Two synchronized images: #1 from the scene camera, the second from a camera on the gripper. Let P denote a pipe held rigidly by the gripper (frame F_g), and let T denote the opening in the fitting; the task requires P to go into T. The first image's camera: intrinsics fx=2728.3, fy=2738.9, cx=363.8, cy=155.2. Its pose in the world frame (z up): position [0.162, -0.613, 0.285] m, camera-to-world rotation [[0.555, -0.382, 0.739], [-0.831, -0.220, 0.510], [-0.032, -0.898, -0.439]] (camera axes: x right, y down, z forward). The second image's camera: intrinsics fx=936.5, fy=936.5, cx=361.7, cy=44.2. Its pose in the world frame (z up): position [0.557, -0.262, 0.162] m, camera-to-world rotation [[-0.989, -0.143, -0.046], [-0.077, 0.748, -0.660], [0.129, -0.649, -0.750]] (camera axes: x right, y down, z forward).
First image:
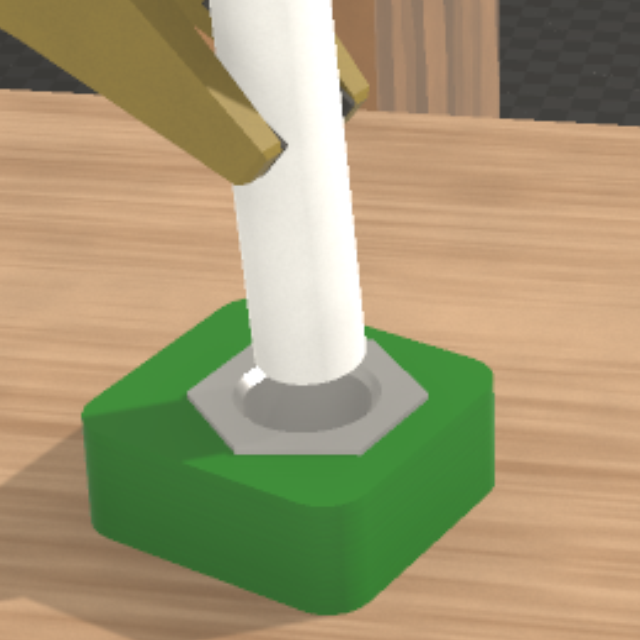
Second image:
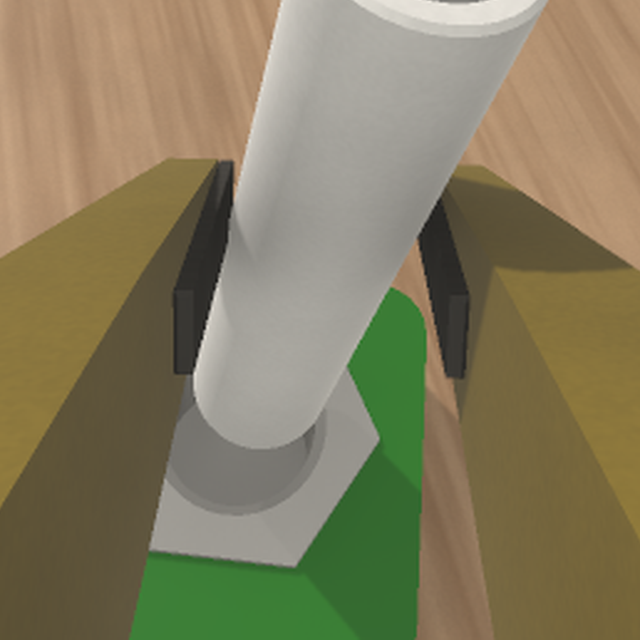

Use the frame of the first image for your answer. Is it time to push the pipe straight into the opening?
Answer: Not yet. Tilt the pipe's back end 3.2° right and 4.4° away from the camera, pivoting on its tip. Shift the pipe 4.2 mm away from the camera. Then slide it straight in.
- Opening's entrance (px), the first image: (307, 392)
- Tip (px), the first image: (310, 351)
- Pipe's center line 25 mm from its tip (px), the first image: (298, 250)
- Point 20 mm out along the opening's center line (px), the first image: (303, 309)
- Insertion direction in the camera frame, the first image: [0.03, 0.90, 0.44]
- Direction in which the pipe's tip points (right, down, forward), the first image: [0.08, 0.86, 0.51]
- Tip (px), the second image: (261, 379)
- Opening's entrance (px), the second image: (240, 421)
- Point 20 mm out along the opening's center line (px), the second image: (243, 379)
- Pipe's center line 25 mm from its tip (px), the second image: (284, 319)
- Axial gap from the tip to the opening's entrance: 12.3 mm
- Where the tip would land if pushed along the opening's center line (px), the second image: (258, 404)
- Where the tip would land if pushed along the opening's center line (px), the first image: (312, 403)
